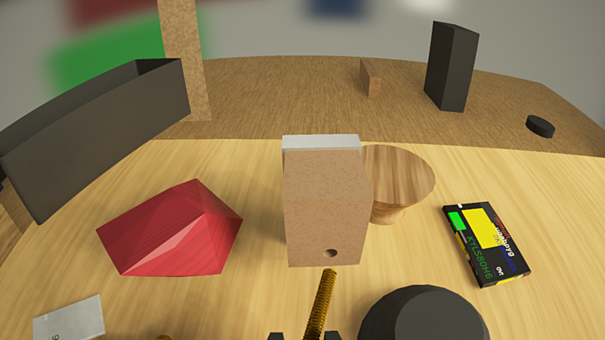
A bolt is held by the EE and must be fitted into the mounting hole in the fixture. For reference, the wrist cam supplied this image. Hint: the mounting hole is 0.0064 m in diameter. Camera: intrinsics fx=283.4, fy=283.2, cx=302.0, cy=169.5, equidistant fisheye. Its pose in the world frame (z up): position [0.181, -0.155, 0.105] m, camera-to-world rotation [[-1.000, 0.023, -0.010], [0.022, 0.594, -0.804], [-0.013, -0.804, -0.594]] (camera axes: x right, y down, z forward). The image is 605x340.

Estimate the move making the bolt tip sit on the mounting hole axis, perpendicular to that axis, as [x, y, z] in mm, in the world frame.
[-1.3, 0.0, -2.8]
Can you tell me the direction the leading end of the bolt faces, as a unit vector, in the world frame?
[-0.29, -0.96, 0.00]
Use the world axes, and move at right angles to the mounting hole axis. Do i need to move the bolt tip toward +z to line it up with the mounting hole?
No
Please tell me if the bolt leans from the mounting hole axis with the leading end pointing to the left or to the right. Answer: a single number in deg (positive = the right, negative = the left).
17
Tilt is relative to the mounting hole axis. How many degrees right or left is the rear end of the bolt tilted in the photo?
17° left.
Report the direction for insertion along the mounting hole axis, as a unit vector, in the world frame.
[0.00, -1.00, 0.00]
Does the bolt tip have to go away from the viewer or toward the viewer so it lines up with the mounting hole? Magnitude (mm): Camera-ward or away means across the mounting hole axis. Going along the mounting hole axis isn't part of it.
2.9 mm away
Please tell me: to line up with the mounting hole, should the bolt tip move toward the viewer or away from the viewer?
Away
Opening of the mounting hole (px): (330, 253)
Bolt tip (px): (330, 272)
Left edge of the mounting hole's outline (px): (323, 254)
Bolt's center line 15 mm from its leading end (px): (321, 304)
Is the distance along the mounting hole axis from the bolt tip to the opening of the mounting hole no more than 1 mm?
No
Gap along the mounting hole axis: 11.5 mm
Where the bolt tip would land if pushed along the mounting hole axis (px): (327, 249)
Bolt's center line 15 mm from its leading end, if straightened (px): (333, 304)
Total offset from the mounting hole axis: 3.0 mm
